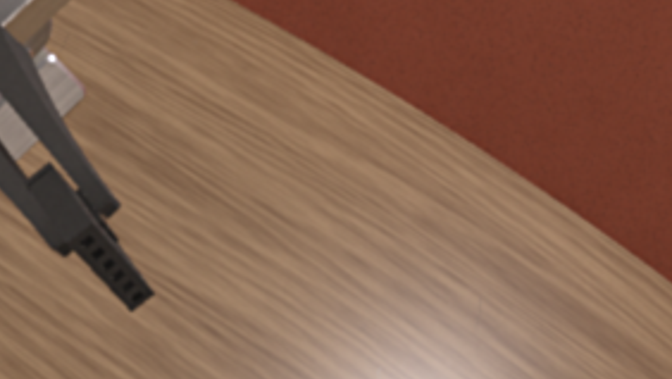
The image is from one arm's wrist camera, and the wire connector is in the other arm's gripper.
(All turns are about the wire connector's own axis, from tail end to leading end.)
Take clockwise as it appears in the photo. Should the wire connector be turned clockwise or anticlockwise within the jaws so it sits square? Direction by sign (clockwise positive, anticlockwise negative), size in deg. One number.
-6
